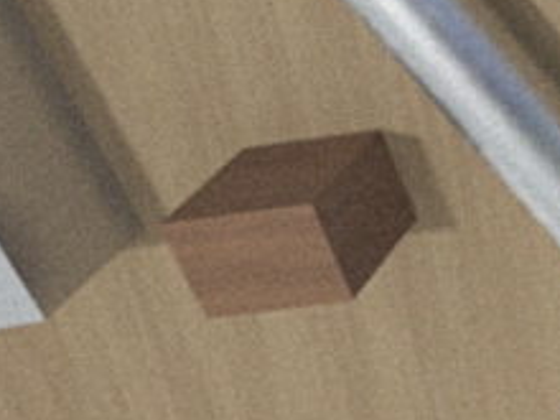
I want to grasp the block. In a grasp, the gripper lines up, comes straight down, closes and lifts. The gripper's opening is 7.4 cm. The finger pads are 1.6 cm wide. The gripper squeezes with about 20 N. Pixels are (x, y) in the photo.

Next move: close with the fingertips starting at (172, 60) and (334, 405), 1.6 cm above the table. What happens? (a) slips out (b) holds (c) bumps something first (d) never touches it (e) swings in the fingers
b
